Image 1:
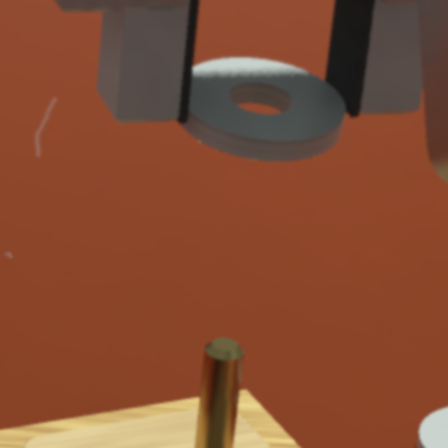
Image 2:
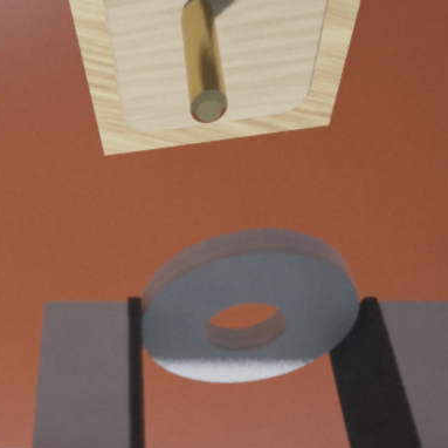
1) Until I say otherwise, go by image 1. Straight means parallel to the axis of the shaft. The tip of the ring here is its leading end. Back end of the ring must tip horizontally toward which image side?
Left
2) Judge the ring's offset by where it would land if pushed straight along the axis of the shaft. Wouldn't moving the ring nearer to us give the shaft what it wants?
No
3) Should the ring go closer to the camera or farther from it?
Farther
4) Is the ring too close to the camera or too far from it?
Too close
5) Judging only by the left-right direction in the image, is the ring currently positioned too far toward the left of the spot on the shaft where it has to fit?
No
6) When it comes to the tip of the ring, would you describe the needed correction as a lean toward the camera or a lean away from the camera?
Toward
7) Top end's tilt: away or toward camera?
toward
